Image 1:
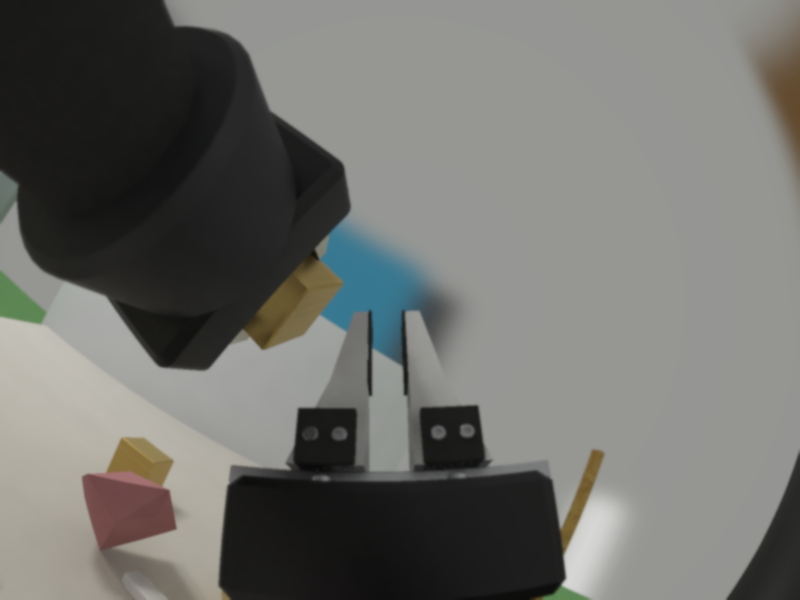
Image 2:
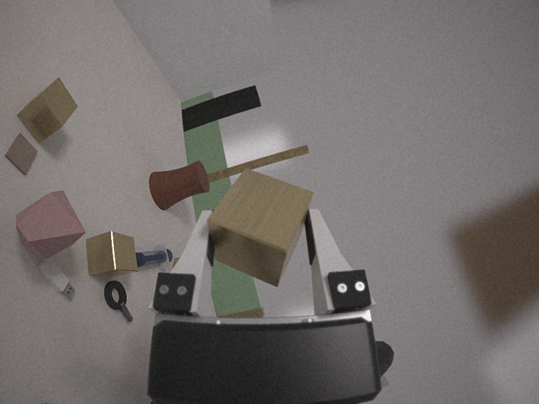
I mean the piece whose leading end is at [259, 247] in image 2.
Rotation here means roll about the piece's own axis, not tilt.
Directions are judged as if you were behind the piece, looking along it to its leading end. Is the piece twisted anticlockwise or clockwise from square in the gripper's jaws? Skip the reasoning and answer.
Clockwise
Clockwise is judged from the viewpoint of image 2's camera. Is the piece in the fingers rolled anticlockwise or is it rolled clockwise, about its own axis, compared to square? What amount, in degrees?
Clockwise, 25°
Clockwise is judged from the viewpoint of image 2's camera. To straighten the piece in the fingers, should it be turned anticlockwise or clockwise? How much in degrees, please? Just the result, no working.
Anticlockwise, 25°
